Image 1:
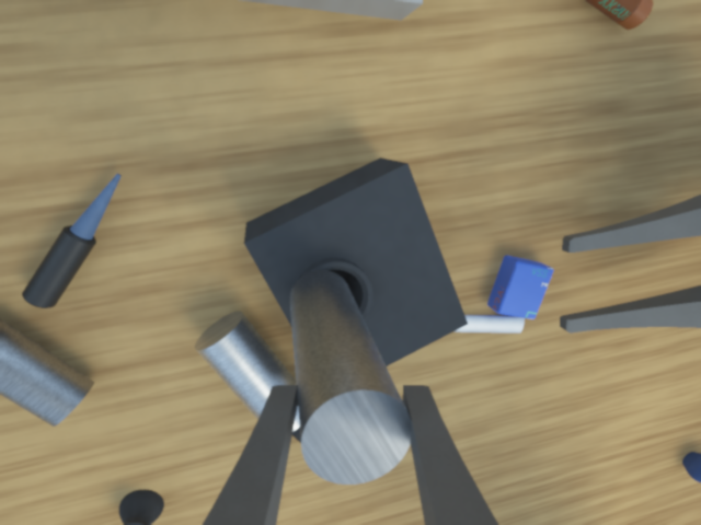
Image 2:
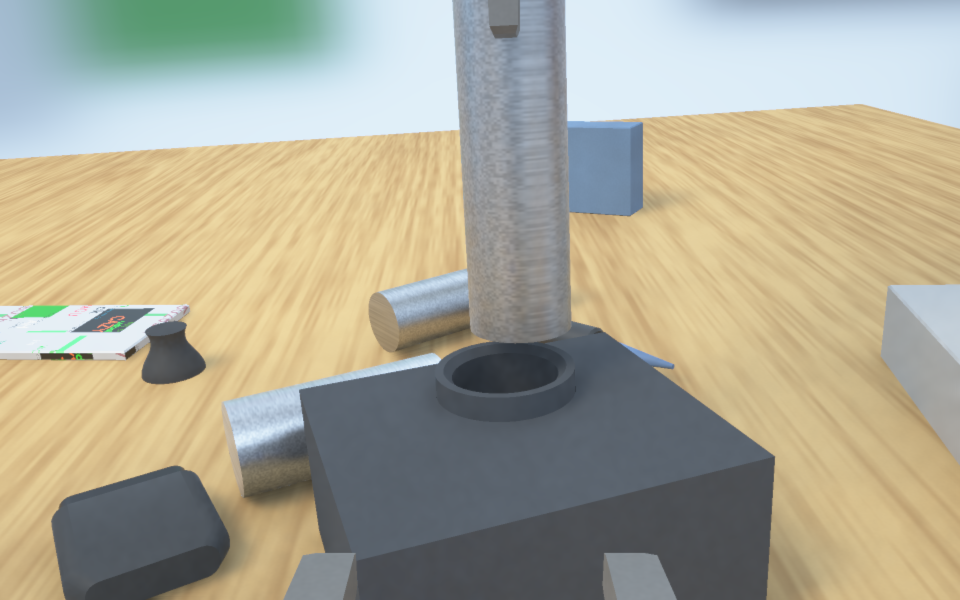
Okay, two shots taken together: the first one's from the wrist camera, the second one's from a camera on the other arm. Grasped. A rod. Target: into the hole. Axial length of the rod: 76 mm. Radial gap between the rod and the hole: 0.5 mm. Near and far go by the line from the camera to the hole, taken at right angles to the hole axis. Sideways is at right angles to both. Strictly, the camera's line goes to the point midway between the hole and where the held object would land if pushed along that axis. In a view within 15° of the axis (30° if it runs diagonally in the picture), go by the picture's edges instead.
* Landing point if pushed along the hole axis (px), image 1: (317, 292)
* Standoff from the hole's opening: 7.0 mm
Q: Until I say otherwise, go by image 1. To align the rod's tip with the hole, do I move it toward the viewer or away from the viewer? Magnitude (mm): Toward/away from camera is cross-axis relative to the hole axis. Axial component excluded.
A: 5.7 mm away
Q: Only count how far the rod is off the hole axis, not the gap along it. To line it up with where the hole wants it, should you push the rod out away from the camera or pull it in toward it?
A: Push out
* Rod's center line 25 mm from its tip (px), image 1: (328, 328)
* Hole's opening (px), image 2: (504, 366)
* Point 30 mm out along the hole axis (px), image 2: (497, 236)
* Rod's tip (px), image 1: (320, 298)
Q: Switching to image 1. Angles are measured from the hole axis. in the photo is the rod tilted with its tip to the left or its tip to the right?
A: right
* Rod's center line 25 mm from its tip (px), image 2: (516, 217)
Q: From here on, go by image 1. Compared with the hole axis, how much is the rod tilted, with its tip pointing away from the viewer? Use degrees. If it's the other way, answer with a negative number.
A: +1
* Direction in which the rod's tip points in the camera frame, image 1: [-0.17, -0.29, 0.94]
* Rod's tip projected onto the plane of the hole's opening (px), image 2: (522, 354)
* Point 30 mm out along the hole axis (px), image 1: (351, 333)
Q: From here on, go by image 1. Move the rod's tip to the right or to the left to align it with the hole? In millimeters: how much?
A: 5.1 mm right
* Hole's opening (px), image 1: (334, 299)
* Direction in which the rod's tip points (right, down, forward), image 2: [0.05, 0.96, 0.29]
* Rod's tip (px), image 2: (520, 325)
